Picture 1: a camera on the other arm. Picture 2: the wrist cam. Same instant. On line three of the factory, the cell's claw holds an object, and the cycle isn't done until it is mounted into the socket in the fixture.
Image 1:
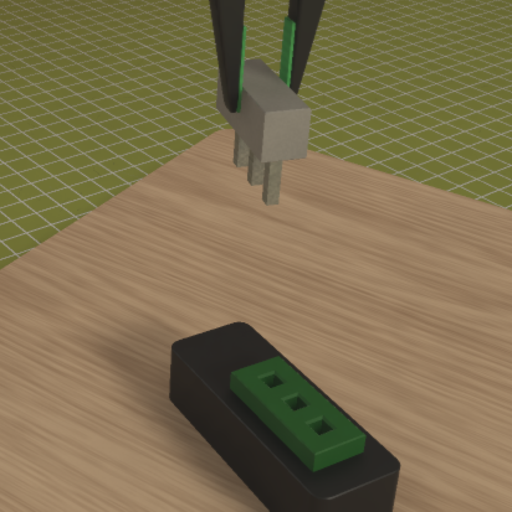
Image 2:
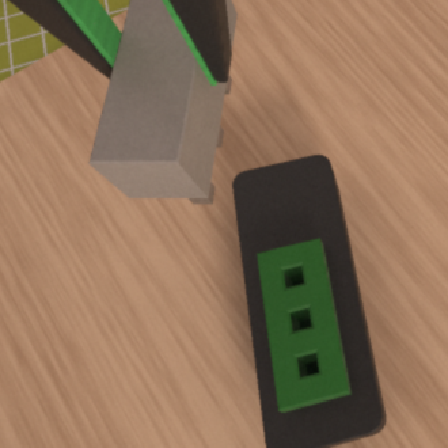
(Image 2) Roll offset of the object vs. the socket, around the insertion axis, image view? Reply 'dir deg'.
cw 14.2
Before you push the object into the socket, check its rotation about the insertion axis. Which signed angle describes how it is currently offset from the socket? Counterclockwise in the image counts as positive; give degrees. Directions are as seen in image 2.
-14.2°
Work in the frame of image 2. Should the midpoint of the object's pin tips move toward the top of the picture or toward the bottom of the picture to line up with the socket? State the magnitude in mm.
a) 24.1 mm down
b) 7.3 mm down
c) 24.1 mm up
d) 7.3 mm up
a
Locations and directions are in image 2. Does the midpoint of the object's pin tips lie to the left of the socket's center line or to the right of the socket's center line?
Left
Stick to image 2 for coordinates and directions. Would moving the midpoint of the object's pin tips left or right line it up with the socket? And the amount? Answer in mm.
Right, 8.7 mm
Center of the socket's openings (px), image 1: (295, 401)
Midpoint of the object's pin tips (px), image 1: (255, 182)
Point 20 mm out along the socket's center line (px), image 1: (302, 347)
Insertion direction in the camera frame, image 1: [0.00, 0.88, 0.47]
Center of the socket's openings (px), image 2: (300, 319)
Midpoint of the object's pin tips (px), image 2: (213, 139)
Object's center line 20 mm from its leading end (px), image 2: (180, 89)
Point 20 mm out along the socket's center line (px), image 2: (286, 304)
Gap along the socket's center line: 63.3 mm
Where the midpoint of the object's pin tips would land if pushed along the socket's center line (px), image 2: (277, 232)
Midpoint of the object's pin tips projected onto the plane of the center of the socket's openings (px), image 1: (240, 357)
